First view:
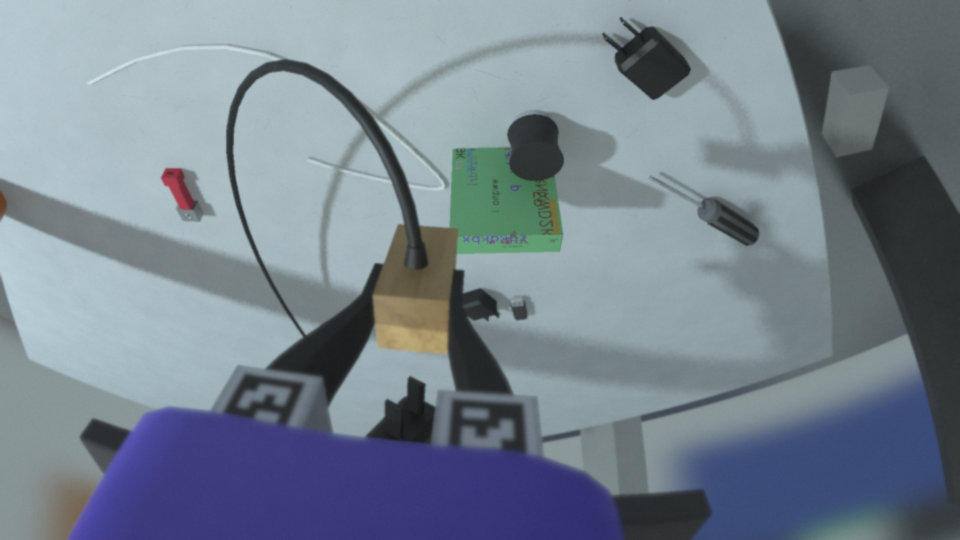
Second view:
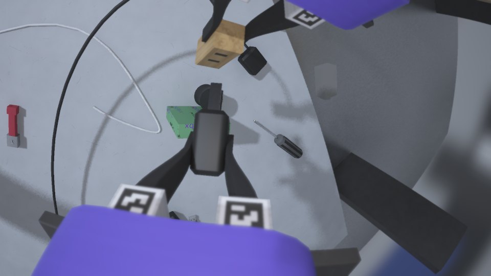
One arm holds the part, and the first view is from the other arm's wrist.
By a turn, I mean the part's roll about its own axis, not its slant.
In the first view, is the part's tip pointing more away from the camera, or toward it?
Toward

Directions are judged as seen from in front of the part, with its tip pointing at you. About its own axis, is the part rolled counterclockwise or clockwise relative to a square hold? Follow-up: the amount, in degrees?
0°
